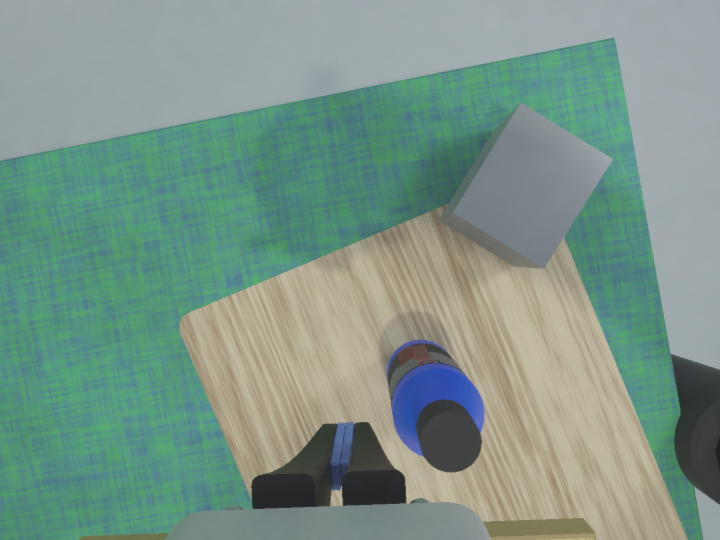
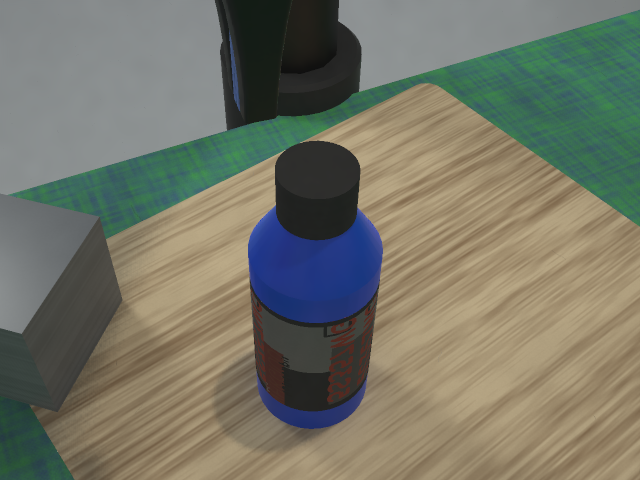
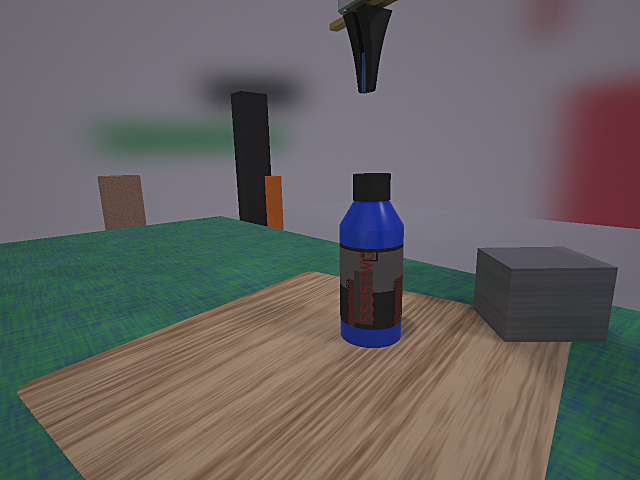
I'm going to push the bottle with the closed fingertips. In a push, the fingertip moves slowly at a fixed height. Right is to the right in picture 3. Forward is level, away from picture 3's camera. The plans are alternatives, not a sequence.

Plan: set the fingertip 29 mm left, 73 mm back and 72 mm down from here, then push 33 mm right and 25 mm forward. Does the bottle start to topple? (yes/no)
yes

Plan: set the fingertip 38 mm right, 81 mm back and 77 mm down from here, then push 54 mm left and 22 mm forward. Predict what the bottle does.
It starts to tip over.

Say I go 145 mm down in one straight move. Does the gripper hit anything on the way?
No
